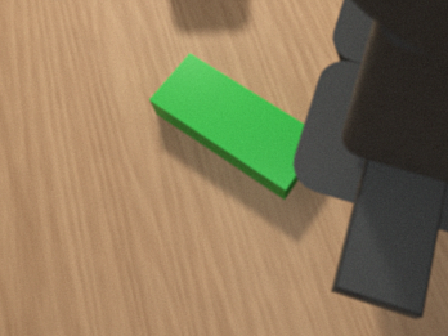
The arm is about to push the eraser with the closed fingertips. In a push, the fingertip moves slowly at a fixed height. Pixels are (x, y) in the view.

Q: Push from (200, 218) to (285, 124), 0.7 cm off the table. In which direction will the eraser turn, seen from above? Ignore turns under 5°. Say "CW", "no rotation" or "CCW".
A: CCW
